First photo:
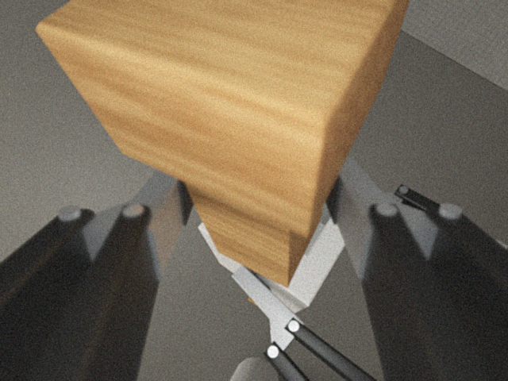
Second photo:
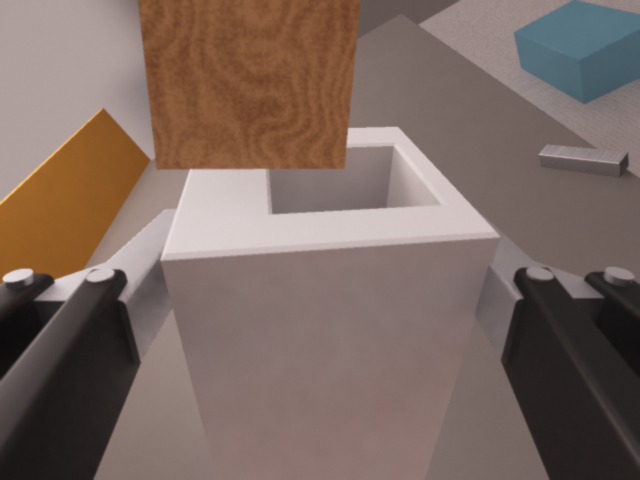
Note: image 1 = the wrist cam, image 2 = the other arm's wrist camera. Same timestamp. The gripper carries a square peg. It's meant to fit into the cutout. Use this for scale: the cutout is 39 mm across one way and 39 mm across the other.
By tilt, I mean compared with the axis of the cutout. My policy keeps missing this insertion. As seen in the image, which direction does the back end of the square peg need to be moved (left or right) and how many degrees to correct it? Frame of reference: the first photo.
Right, 5 degrees

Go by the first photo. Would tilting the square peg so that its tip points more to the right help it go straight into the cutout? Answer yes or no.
no

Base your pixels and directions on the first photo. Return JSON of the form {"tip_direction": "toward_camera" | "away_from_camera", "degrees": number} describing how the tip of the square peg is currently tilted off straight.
{"tip_direction": "toward_camera", "degrees": 7}

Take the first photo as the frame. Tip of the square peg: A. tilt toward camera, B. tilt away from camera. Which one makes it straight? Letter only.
B

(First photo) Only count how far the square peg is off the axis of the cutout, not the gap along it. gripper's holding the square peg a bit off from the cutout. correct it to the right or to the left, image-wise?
to the right

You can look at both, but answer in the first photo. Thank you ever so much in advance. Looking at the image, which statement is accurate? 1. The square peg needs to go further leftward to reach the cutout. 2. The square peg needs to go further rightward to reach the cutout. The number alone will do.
2

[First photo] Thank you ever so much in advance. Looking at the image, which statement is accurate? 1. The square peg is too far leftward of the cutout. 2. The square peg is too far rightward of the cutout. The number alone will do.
1

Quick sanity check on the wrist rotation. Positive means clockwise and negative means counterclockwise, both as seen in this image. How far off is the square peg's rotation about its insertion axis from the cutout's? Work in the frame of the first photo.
-7°

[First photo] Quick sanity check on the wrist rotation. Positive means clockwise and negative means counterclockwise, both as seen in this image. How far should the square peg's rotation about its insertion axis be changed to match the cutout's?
7°

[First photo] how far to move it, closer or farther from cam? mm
farther, 22.4 mm

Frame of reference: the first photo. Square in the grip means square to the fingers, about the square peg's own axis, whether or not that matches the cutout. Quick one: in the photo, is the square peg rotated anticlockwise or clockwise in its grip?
It's rotated clockwise in its grip.

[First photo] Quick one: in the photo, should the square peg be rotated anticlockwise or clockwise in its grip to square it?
It should be rotated anticlockwise in its grip.

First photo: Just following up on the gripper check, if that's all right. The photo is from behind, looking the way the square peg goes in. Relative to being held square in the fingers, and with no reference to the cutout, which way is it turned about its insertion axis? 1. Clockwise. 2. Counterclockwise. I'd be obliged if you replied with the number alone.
1
